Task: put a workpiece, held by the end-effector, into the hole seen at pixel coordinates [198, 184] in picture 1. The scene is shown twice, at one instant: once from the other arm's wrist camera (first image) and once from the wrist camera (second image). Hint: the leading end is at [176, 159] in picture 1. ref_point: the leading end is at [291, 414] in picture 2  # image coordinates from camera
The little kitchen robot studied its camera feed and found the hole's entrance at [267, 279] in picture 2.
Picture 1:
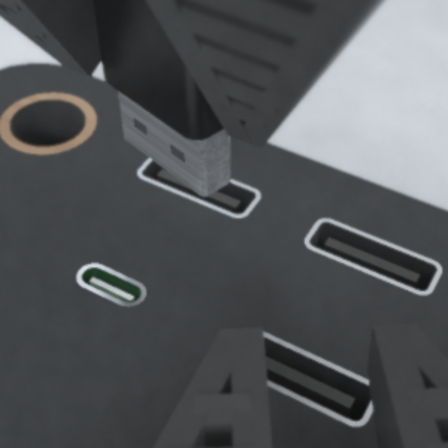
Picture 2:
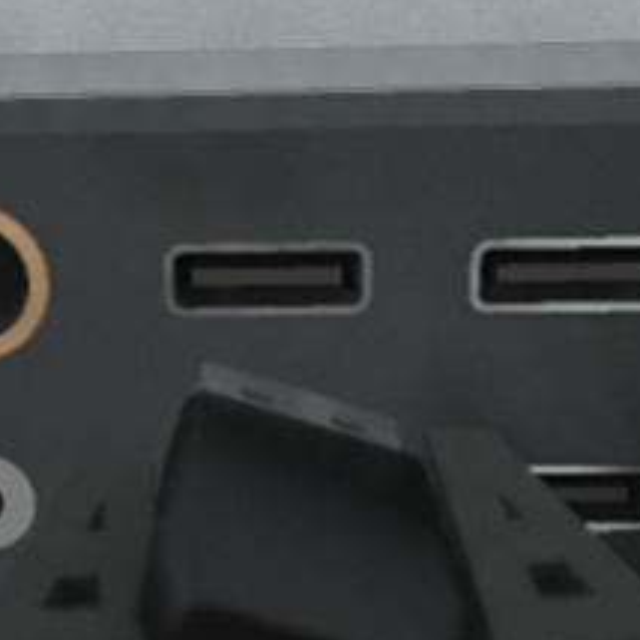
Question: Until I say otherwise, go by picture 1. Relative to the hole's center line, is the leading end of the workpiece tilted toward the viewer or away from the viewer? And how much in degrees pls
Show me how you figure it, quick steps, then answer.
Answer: If it were straight, the workpiece would be seen about 48° from end-on
It's seen about 50° from end-on
Its tail end leans 50 - 48 = 2° away from the viewer, so its leading end points toward the viewer
So: Toward, 2 deg
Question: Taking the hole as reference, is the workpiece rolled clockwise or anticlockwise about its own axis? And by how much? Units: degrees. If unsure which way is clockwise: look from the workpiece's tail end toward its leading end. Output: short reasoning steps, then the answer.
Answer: Across its leading end, its midline runs from [161, 167] to [190, 150]
Matched to the hole, that would run from [165, 170] to [185, 148]
So it's rolled about 18° clockwise
So: Clockwise, 18 deg
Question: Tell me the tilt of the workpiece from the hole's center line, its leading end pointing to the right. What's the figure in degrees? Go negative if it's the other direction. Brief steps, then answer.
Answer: Leading end at [176, 159]
10 mm back along its center line: [171, 97]
If it were straight, that would be at [174, 99]
The difference has a component of 3.1 px to the left
At about 8.04 px/mm, that's 3.1 / 8.04 = 0.4 mm
Its tail end leans asin(0.4 / 10) = 2° that way, so its leading end points to the right
So: 2
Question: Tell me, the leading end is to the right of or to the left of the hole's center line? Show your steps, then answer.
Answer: Leading end at [176, 159], hole at [198, 184]
Gap along the axis ≈ 12.0 mm
Pushed straight in, it lands at [177, 221]
Its miss has a component of 21.2 px to the left
Scale that way ≈ 6.83 px/mm
Offset = 21.2 / 6.83 = 3.1 mm
So: Left
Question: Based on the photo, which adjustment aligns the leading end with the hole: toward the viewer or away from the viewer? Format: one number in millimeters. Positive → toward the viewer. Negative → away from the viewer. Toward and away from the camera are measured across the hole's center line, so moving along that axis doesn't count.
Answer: -7.8
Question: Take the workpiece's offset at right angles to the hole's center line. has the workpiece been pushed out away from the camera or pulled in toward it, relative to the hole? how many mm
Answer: pulled in toward the camera, 7.8 mm
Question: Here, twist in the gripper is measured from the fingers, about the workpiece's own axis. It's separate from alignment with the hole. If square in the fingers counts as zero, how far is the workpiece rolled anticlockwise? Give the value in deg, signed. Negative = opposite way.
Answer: -18
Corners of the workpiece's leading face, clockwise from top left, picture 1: [121, 138], [150, 122], [233, 181], [204, 199]
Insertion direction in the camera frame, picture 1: [-0.03, 0.71, 0.71]
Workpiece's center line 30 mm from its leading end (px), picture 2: [300, 615]
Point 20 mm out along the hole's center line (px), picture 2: [280, 358]
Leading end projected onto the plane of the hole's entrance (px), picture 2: [282, 362]
